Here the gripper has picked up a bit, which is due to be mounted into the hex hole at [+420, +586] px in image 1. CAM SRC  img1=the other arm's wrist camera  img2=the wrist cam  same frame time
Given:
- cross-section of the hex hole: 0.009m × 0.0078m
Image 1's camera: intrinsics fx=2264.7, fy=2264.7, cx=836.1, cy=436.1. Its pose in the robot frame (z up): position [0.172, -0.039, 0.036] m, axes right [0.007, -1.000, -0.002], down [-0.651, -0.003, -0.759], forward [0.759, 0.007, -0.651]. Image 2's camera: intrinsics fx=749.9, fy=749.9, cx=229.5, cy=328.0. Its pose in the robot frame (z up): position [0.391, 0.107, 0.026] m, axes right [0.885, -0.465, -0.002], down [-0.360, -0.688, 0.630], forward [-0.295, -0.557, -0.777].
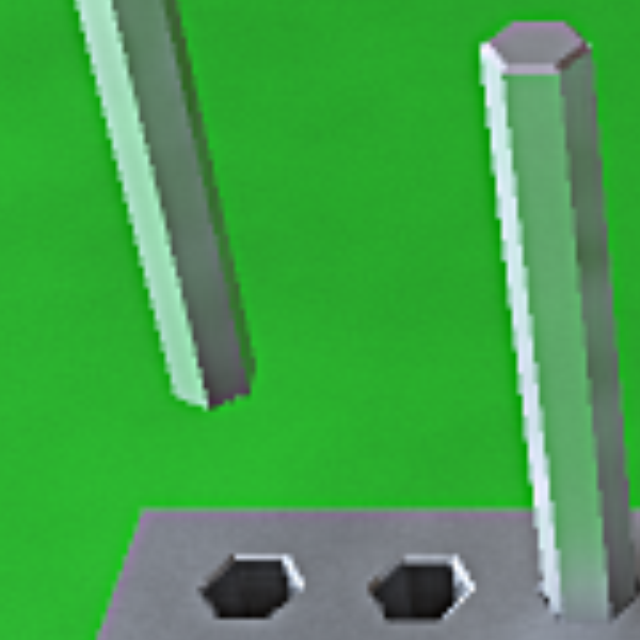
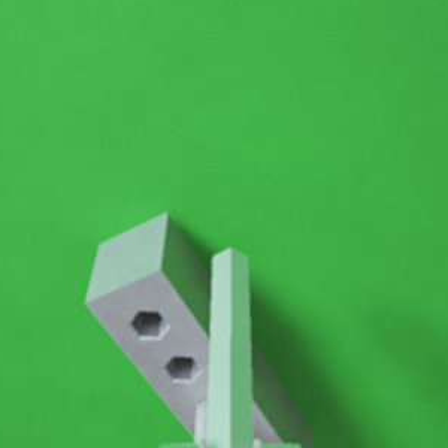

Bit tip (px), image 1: (217, 385)
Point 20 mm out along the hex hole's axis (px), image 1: (392, 422)
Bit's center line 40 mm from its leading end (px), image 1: (136, 40)
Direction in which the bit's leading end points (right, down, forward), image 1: [0.00, 0.76, 0.65]
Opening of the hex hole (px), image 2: (182, 369)
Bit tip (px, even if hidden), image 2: (230, 263)
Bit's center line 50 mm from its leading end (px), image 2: (230, 433)
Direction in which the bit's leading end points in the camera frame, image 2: [0.00, -0.63, 0.78]
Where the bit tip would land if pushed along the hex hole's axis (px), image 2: (230, 256)
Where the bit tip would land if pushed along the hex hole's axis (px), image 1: (221, 405)
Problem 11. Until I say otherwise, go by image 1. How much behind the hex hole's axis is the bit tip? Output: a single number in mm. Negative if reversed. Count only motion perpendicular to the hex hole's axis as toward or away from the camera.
32.2
